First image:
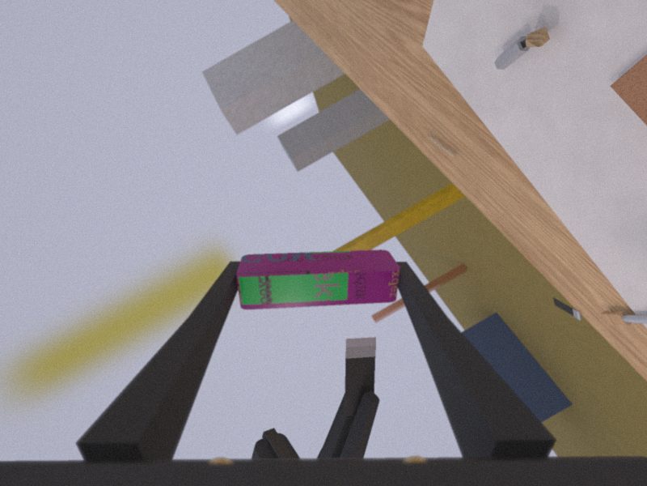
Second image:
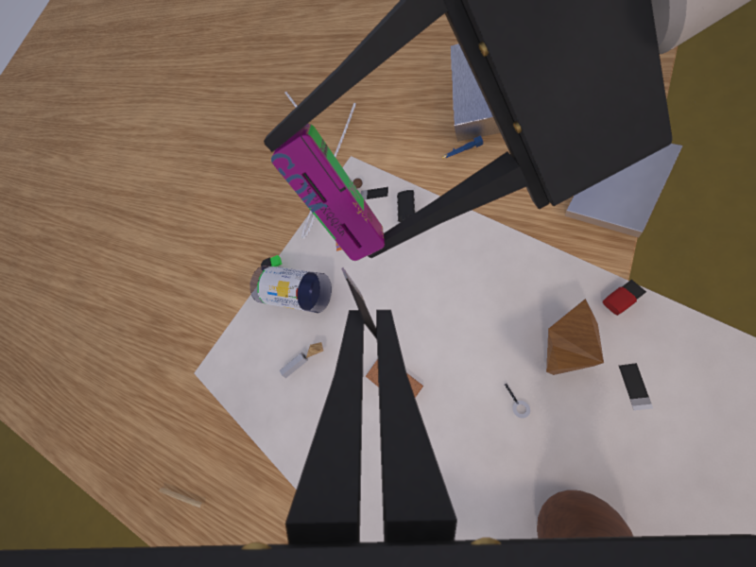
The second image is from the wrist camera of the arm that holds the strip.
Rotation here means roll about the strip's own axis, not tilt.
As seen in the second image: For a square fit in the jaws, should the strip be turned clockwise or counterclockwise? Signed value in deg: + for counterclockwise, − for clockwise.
-29
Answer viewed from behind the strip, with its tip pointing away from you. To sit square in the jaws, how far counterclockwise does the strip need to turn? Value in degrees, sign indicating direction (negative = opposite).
-29
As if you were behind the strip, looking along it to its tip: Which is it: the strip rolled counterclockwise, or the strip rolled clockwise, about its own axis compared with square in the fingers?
Counterclockwise
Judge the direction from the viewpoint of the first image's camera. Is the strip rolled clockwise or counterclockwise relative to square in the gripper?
Clockwise
